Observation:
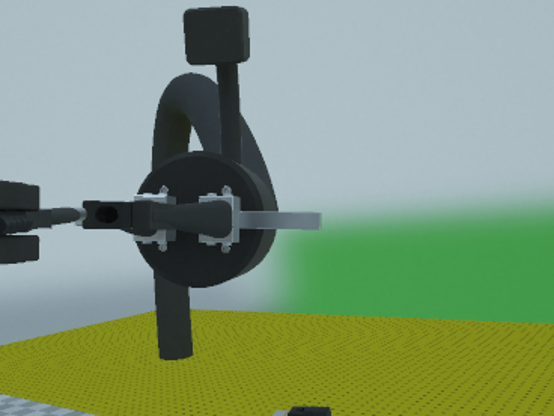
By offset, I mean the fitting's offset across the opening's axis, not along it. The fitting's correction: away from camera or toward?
Toward the camera.
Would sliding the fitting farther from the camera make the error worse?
Yes
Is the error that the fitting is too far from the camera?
Yes
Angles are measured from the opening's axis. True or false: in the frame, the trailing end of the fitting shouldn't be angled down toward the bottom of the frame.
True
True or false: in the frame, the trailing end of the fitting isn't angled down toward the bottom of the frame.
False
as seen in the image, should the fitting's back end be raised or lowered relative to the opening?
it should be raised.
